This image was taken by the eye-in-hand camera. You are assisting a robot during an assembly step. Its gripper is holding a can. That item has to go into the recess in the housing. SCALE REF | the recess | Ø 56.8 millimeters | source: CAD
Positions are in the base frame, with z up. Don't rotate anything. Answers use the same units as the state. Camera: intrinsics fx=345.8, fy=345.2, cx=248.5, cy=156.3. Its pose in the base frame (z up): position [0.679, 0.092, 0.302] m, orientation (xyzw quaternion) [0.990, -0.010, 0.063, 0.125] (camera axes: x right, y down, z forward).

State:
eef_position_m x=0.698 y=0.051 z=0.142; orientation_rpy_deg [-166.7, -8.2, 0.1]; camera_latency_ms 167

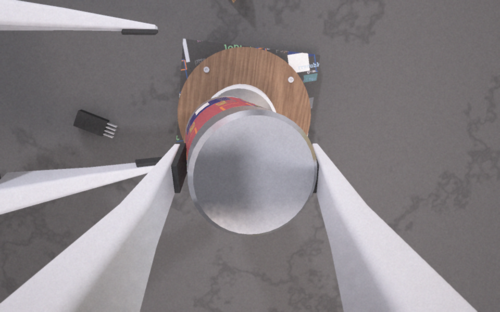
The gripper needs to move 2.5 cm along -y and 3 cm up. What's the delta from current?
x=0.000 y=-0.025 z=0.030
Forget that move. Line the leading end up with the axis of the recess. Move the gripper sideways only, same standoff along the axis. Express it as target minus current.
x=0.007 y=0.000 z=0.001
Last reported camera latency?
167 ms
